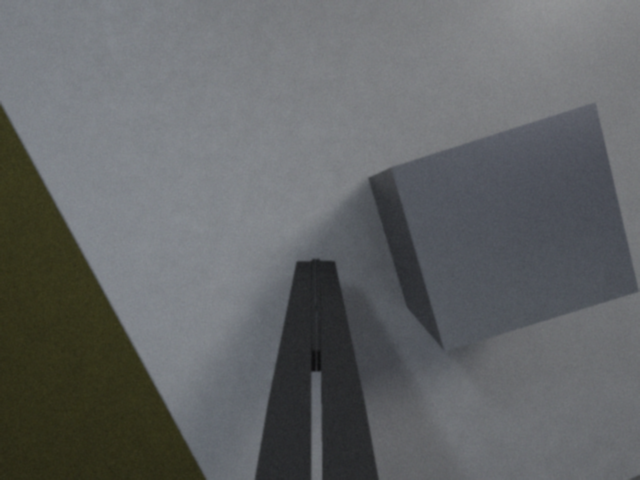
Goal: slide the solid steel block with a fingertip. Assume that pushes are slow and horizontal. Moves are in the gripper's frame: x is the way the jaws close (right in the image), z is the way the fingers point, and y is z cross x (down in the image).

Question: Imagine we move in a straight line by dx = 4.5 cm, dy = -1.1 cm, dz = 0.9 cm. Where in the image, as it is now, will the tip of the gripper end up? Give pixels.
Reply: (418, 238)

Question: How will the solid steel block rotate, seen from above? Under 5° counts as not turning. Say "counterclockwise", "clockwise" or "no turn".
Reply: no turn
